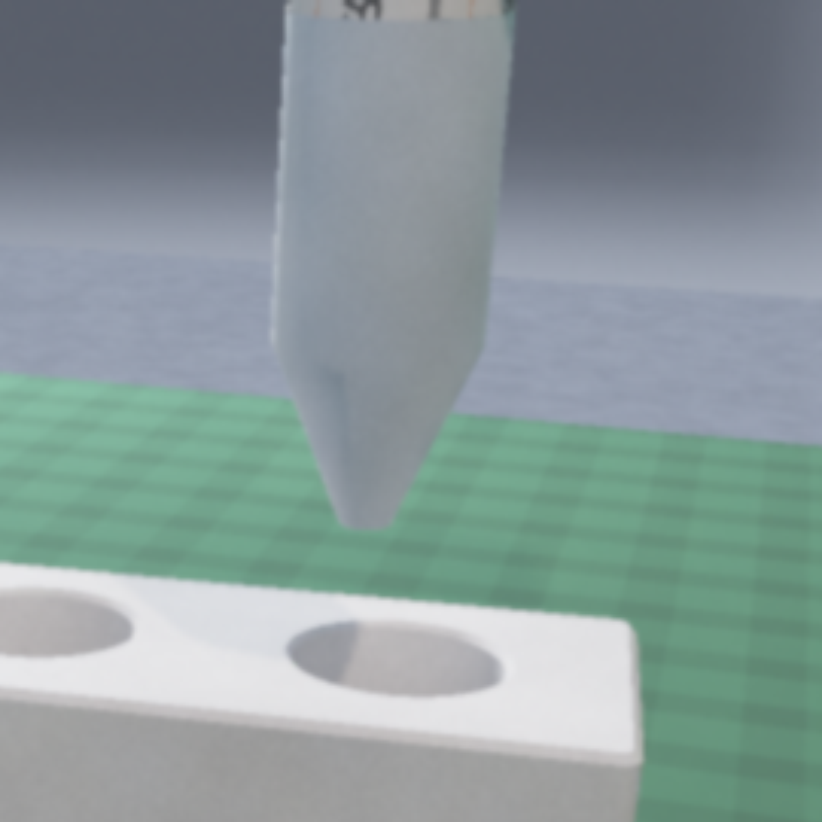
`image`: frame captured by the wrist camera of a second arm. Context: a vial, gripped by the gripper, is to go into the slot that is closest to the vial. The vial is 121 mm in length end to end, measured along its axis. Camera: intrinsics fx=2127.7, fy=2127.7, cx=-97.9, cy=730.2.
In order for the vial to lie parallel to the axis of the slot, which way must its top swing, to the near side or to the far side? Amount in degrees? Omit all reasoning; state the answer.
Far side, 1°
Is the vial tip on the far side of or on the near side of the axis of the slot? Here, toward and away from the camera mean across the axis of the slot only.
Near side
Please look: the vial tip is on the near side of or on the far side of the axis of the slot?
Near side
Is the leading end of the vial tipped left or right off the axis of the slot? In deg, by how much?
Right, 1°
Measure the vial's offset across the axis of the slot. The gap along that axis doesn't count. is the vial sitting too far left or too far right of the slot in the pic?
too far left
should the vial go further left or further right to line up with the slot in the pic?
further right
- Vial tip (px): (364, 522)
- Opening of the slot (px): (398, 656)
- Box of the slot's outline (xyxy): [291, 621, 506, 695]
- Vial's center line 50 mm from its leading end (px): (393, 105)
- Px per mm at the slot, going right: 7.7
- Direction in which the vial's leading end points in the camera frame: [0.02, 0.92, 0.40]
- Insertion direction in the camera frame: [0.00, 0.92, 0.38]
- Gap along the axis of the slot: 22.5 mm
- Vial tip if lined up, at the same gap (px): (413, 493)
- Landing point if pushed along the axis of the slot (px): (350, 691)
